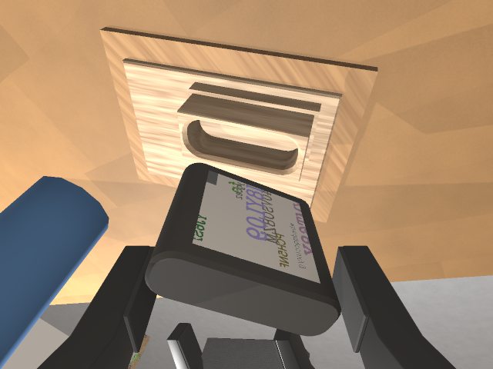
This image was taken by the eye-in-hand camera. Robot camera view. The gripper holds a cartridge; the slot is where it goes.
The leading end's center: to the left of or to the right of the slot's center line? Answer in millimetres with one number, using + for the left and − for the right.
-11
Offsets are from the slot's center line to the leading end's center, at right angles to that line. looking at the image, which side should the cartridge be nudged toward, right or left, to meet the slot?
left
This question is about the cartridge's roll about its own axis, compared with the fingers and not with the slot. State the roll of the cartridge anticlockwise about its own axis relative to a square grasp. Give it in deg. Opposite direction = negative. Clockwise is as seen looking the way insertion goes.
-23
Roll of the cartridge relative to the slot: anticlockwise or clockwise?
clockwise
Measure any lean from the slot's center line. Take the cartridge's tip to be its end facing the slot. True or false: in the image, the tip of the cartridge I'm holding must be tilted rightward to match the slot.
True
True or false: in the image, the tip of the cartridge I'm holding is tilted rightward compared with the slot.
False
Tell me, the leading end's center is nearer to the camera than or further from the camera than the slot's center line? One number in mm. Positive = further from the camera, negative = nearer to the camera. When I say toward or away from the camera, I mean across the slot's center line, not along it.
-6
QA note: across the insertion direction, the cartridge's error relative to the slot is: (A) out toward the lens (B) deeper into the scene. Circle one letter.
A
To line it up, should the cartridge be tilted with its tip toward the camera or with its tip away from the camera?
Tilt it 17° with its tip toward the camera.
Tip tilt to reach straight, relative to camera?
17° toward the camera.
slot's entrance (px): (239, 147)
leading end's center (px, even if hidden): (246, 197)
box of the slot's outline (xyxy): [185, 121, 297, 172]
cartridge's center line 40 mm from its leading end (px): (246, 276)
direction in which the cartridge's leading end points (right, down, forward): [0.00, -0.50, 0.87]
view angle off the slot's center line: 39°
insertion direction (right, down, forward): [0.27, -0.65, 0.71]
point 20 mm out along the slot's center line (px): (226, 174)
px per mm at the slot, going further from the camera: 1.7
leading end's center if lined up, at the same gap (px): (215, 195)
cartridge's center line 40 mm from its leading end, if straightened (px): (209, 291)
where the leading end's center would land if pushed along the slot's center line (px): (266, 147)
